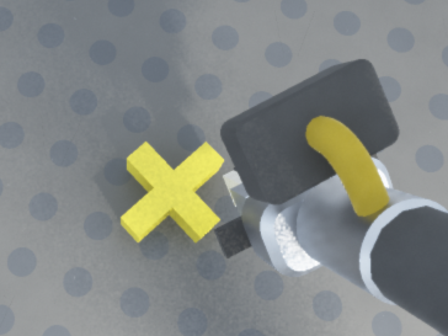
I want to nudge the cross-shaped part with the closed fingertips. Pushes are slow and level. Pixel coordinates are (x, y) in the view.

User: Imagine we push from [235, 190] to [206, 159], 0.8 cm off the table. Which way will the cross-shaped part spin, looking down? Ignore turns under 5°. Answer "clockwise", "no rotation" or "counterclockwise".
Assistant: counterclockwise
